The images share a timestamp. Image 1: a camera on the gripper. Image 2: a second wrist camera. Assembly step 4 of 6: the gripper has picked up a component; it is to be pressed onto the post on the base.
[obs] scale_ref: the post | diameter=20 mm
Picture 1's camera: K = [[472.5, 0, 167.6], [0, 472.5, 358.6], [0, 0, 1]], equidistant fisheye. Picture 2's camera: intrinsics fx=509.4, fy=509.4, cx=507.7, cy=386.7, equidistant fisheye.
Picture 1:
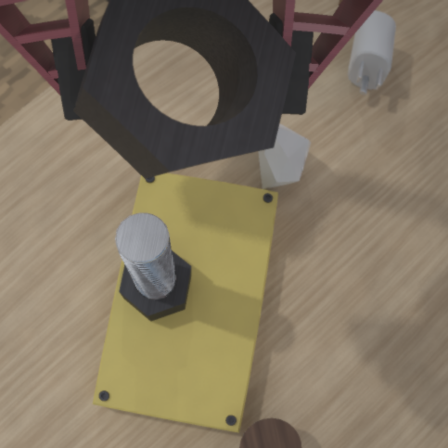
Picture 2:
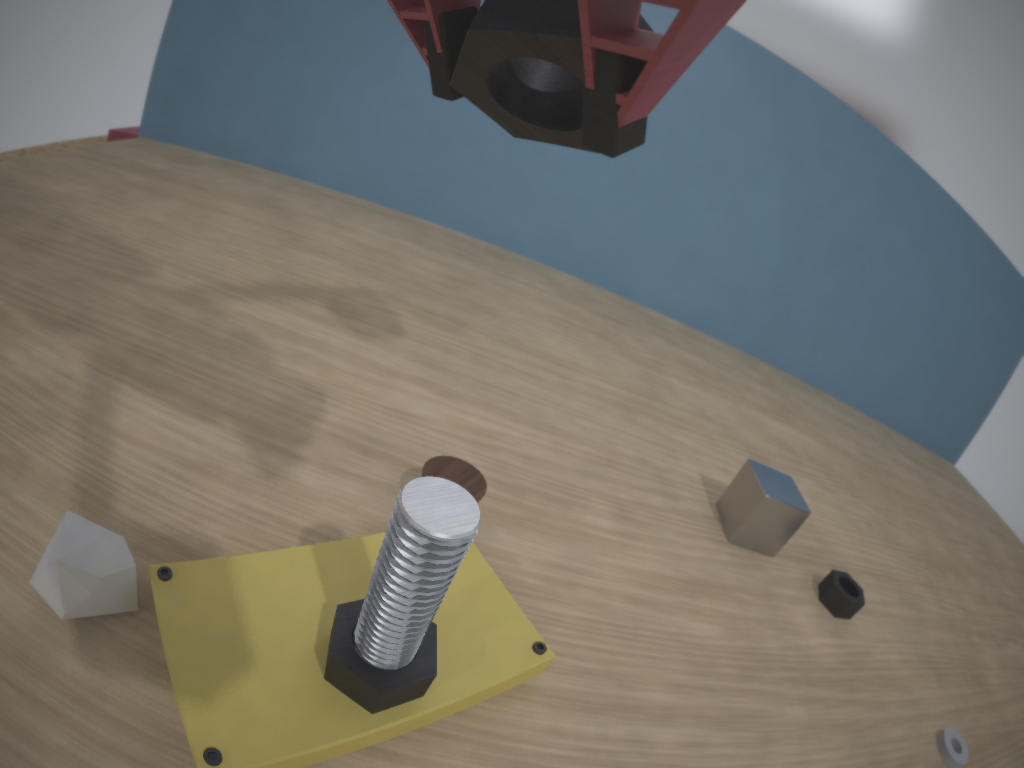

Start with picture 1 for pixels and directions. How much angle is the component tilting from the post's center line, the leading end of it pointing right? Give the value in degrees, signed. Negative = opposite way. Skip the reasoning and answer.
-14

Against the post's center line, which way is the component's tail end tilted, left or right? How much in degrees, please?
Right, 14 degrees

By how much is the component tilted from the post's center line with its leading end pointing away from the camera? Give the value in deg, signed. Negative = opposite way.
26

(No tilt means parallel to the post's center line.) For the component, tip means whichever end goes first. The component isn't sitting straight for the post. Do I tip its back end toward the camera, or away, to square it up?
Away
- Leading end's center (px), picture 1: (168, 89)
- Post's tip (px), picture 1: (141, 236)
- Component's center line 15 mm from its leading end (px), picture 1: (193, 67)
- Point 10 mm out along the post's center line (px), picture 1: (138, 227)
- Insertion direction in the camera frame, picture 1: [0.05, 0.08, 1.00]
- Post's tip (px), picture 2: (441, 504)
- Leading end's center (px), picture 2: (541, 96)
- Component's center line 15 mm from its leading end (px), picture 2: (566, 40)
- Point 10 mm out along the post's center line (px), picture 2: (455, 471)
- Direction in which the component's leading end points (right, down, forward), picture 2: [-0.34, 0.94, -0.05]
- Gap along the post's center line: 84 mm
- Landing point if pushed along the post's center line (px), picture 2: (402, 466)
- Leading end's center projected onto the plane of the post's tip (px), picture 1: (180, 233)

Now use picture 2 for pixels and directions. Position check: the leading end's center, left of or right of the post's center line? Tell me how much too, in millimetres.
Left, 11 mm

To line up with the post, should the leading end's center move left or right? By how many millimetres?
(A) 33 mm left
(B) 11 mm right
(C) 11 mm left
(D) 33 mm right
B
